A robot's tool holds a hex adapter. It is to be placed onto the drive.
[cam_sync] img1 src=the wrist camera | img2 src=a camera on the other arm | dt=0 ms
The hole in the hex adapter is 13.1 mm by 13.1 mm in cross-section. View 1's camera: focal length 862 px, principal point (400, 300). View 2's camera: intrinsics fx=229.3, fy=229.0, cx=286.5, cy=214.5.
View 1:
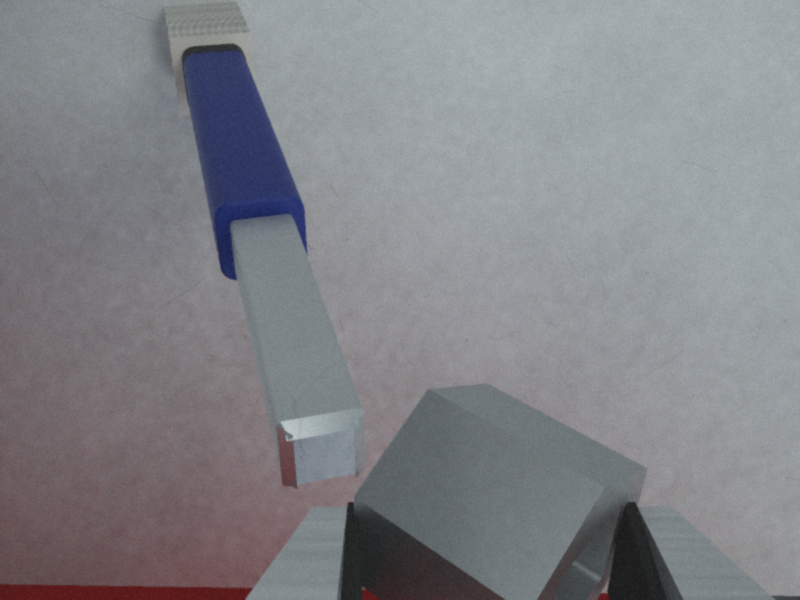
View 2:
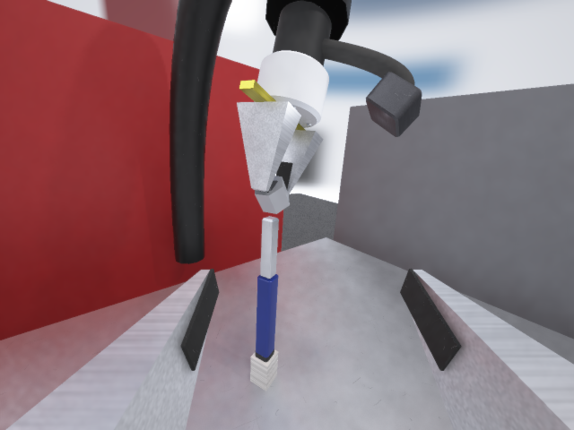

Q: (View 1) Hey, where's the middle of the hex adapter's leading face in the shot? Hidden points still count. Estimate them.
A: (421, 477)

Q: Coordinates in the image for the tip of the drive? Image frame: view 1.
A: (325, 457)

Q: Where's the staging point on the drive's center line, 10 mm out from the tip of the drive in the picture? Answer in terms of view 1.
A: (339, 507)

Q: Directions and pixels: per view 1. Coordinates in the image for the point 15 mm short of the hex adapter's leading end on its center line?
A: (525, 542)

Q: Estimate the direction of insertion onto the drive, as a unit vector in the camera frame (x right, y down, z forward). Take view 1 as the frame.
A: [-0.26, -0.53, 0.81]

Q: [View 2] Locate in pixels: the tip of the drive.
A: (270, 217)

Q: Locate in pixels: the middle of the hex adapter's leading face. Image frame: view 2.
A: (276, 203)

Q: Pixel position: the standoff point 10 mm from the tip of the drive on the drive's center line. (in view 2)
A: (271, 208)

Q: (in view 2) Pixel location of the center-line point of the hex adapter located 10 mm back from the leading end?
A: (273, 195)

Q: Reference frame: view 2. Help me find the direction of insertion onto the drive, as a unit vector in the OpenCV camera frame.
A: [-0.06, 0.96, 0.28]

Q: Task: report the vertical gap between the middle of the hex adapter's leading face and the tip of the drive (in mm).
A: 18.4

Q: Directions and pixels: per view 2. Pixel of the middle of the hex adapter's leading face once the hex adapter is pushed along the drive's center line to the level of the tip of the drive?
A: (275, 222)

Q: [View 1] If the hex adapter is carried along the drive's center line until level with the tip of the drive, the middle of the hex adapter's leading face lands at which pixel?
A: (383, 385)

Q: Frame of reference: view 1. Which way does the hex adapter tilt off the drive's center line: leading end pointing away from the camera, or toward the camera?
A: toward

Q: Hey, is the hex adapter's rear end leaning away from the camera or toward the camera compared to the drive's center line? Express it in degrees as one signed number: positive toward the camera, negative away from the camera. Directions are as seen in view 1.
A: -12

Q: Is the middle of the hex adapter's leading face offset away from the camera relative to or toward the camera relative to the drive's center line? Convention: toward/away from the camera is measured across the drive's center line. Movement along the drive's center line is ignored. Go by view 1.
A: toward

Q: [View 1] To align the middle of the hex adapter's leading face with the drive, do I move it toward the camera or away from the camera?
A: away

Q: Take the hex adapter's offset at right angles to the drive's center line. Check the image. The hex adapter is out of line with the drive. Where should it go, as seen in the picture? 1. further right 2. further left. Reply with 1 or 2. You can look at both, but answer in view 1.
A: 2

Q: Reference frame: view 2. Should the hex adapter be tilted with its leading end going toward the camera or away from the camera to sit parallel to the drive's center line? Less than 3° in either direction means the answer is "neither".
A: toward

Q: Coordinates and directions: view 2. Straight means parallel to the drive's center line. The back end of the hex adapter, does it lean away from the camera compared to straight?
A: No
